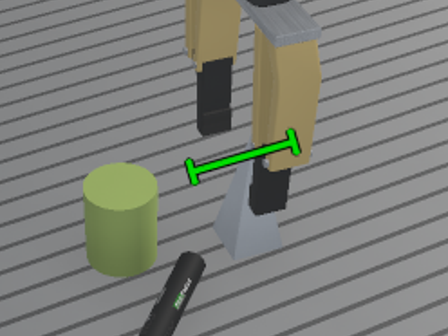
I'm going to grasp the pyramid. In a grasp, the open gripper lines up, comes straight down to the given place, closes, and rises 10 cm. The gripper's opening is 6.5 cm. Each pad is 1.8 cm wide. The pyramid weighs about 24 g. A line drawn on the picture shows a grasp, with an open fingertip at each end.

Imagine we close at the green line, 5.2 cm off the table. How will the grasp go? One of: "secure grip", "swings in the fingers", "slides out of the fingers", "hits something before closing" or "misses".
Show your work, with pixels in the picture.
Open fingertips: [191, 171] and [293, 141]
Way in: clear.
The fingers overlap it by 1.9 cm from their tips.
Width at the pads: 1.1 cm
Once gripped, the pads press on it about 10° from head-on.
Weight: about 24 g
Center of mass: [249, 210], 0.4 cm horizontally from the middle of where it's gripped
The pads can hold that.
Answer: secure grip
